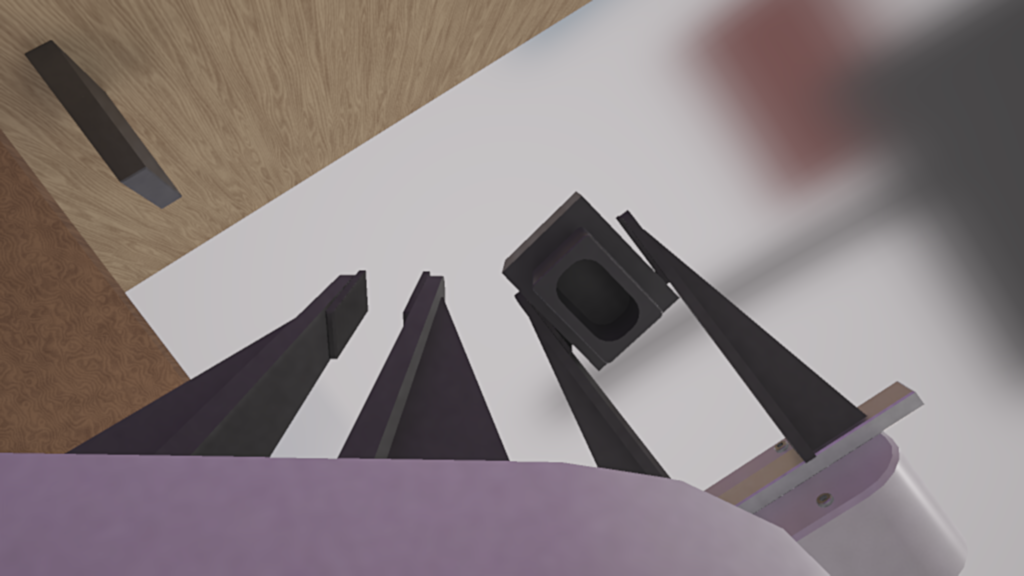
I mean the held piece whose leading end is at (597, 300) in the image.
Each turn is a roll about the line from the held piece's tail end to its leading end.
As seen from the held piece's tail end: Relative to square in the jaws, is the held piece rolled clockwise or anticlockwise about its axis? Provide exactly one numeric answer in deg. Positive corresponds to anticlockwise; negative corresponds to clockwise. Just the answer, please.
-7
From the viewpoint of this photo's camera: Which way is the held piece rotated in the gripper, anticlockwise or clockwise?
anticlockwise
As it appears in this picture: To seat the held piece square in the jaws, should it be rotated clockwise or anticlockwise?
clockwise
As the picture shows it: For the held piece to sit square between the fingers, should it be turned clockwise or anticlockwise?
clockwise
